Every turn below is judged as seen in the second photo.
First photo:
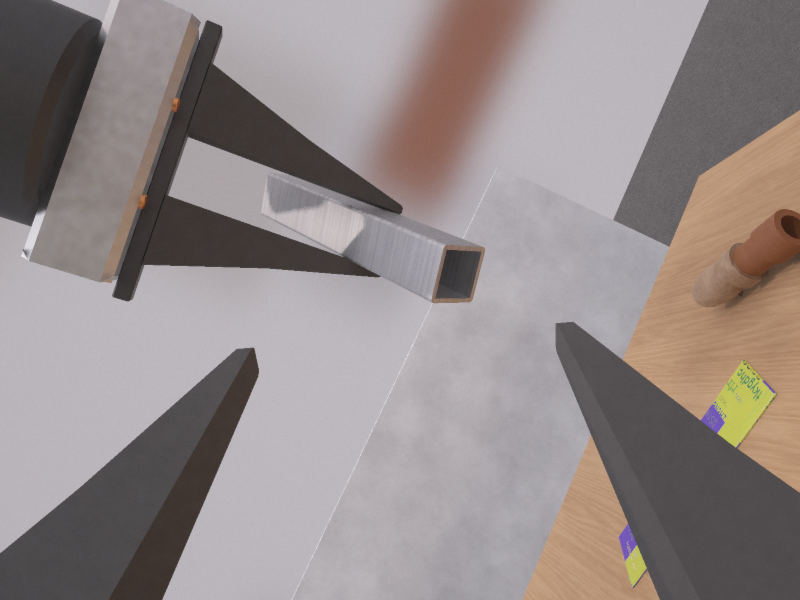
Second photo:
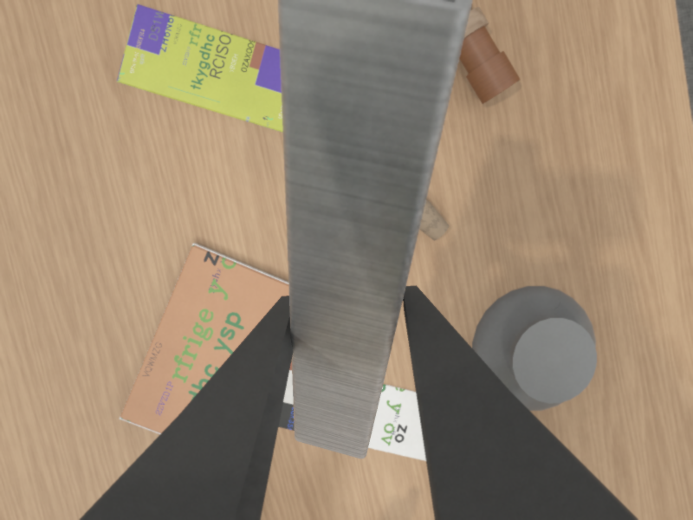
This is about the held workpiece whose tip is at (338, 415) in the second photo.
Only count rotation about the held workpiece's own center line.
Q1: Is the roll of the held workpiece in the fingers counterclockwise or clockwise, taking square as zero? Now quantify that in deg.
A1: 16° clockwise
